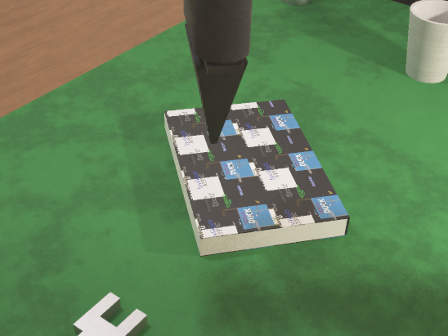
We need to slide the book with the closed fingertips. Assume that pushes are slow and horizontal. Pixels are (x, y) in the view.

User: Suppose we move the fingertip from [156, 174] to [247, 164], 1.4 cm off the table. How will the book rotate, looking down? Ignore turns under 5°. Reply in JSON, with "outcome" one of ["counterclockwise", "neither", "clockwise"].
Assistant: {"outcome": "neither"}

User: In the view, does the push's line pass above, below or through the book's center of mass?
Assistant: Through it

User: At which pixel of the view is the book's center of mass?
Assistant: [247, 168]
